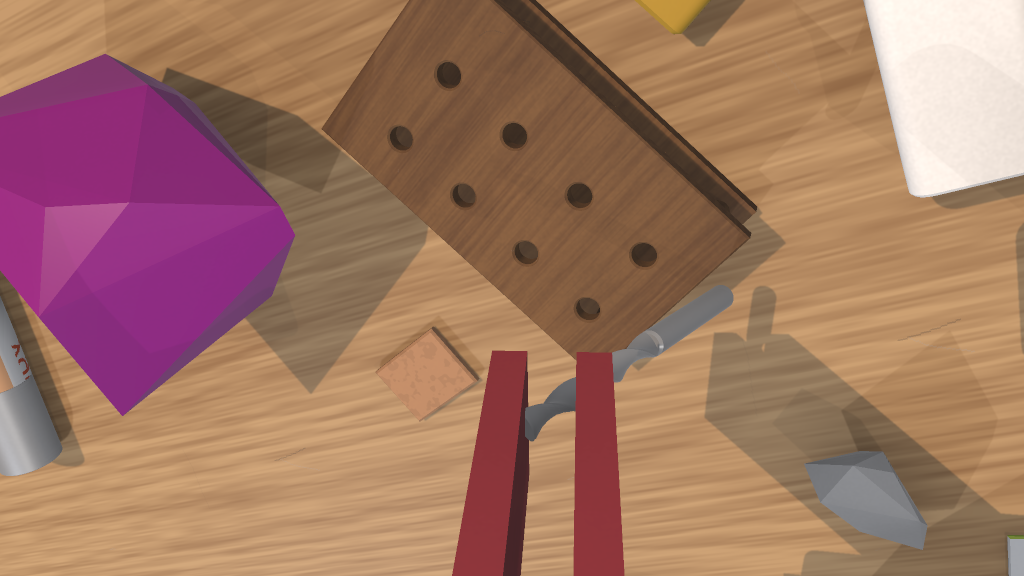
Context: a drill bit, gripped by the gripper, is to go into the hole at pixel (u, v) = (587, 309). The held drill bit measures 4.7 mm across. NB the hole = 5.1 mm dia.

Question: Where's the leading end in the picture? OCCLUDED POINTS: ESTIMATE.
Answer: [723, 295]
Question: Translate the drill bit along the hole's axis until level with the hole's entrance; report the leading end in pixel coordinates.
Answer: [724, 291]
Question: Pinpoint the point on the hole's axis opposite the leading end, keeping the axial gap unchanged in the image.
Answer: [585, 313]
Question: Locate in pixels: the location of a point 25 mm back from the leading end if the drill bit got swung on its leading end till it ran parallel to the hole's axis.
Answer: [707, 355]
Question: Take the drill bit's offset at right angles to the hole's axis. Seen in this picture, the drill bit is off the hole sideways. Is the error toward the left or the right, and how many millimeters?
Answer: Toward the right, 23.6 mm
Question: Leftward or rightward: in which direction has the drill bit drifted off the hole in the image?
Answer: Rightward
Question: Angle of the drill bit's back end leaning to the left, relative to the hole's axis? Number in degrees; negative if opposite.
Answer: 19
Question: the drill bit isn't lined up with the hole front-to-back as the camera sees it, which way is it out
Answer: forward, toward the camera
